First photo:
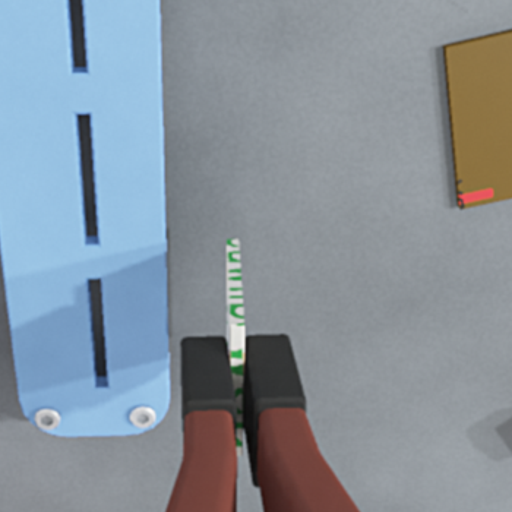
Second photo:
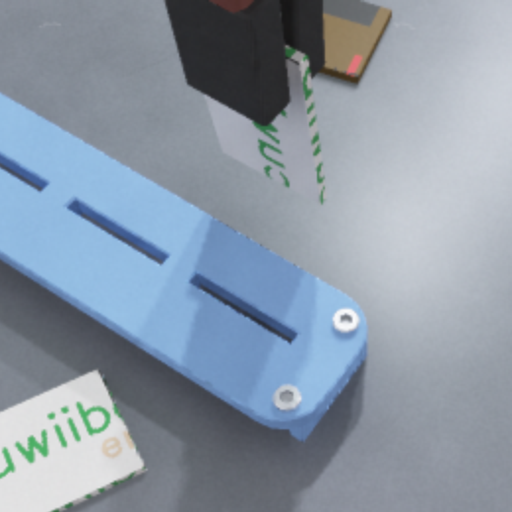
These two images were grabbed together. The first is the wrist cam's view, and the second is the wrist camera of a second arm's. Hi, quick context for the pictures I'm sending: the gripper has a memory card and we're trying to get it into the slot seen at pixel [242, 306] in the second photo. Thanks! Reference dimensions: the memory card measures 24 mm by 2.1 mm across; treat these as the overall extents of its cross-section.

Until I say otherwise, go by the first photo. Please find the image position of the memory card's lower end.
(232, 298)
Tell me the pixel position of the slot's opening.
(97, 335)
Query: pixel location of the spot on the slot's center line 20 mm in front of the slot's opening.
(90, 393)
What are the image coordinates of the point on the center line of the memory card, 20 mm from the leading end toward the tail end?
(235, 353)
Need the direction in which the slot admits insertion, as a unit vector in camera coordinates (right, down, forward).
[-0.03, -0.50, 0.87]
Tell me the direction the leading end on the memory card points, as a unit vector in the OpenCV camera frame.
[0.01, -0.48, 0.88]
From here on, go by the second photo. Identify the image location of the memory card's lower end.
(274, 175)
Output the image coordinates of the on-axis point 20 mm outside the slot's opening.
(220, 240)
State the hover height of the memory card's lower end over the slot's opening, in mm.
4.8
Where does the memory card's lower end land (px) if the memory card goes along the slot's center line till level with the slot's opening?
(277, 192)
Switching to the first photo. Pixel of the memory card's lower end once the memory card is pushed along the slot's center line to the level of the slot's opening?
(230, 286)
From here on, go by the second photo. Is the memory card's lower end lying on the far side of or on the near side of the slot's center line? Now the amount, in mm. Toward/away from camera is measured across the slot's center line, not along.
24.9 mm to the far side
